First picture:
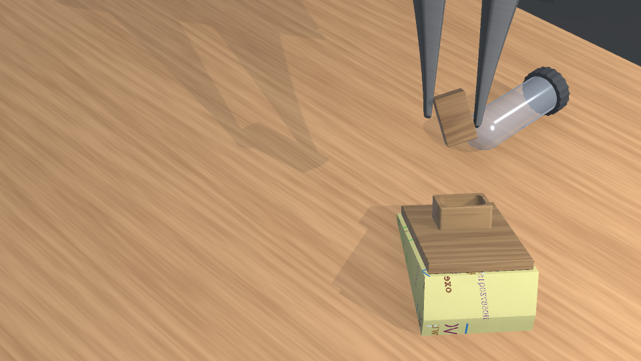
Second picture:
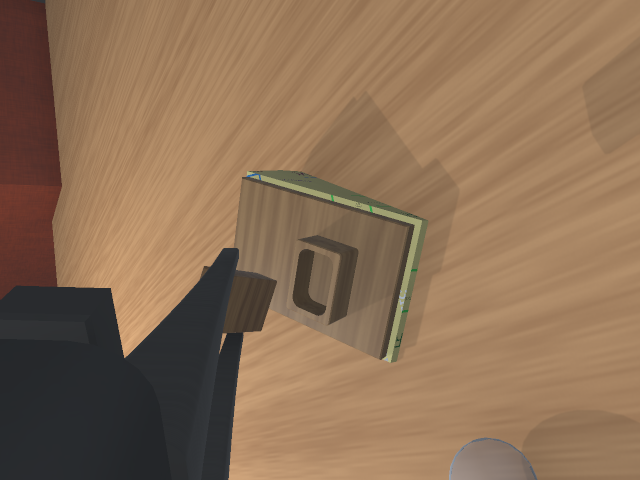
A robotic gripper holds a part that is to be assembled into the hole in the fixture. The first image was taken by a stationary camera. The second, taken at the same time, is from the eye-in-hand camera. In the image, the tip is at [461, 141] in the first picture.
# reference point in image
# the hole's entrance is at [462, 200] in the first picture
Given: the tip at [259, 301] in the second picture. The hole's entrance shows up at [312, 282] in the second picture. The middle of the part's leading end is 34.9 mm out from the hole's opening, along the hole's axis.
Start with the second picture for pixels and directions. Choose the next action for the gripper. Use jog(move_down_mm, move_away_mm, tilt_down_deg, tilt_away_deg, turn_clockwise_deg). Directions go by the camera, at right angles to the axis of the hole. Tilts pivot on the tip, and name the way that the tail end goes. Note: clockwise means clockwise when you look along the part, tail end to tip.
jog(-0.3, 2.9, 12, 13, 0)
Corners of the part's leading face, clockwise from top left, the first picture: [445, 143], [473, 134], [477, 138], [448, 147]
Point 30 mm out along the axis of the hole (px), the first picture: [464, 150]
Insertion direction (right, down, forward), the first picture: [0.00, 0.94, 0.33]
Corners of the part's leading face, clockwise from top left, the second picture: [257, 274], [276, 282], [261, 329], [242, 320]
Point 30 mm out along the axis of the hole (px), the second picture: [262, 299]
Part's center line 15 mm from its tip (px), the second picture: [232, 300]
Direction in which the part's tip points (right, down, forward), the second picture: [0.44, 0.13, 0.89]
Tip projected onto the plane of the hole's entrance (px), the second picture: [317, 281]
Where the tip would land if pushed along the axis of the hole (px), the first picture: [458, 198]
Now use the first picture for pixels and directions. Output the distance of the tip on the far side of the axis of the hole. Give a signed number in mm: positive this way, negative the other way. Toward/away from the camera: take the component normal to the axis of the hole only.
2.1
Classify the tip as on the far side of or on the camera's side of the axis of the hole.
Far side
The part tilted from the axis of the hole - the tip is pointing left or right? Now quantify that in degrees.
Right, 17.2 degrees
